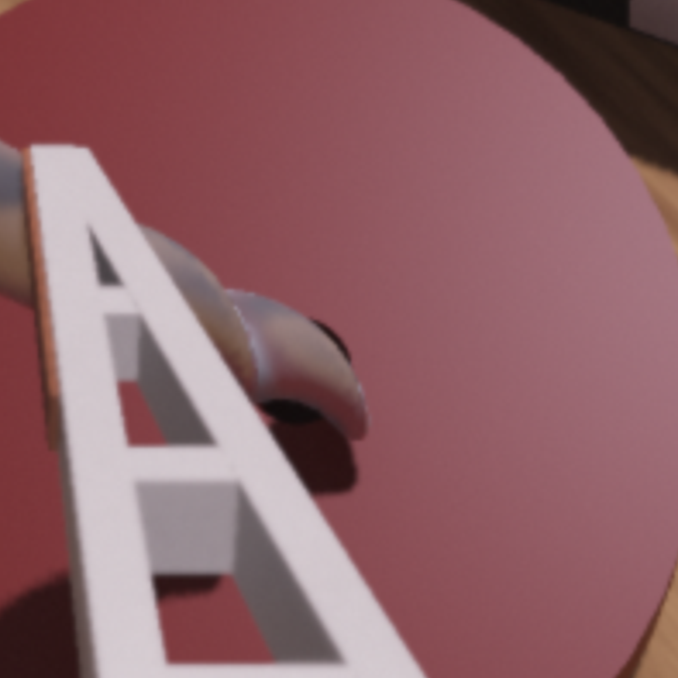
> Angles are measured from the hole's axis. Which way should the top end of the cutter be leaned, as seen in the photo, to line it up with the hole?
Right
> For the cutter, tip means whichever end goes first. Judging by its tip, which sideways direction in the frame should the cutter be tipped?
Left
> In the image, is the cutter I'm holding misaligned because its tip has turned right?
Yes
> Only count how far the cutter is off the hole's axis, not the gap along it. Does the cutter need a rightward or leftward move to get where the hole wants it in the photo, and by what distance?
Leftward, 5 mm
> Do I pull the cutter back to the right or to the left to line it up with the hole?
left
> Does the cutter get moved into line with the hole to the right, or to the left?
left
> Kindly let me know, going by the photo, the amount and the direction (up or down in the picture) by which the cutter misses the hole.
Down, 6 mm
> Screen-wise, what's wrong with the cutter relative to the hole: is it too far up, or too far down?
It's too far down on the screen.
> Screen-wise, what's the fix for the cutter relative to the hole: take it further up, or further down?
Take it further up on the screen.
